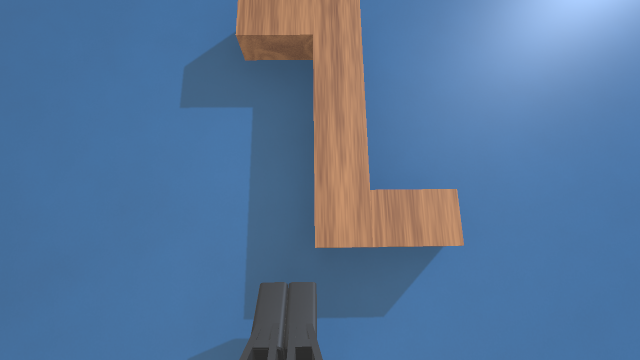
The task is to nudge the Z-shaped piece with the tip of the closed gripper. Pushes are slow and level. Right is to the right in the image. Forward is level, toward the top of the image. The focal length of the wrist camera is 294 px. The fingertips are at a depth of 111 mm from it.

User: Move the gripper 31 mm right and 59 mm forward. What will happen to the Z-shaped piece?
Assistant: It slides, and turns counterclockwise by about 15° (seen from above).

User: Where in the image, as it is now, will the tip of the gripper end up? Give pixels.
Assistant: [366, 146]

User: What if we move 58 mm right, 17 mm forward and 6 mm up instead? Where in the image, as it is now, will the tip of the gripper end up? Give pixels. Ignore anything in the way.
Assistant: [444, 247]

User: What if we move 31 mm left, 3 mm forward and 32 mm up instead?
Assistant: [165, 302]
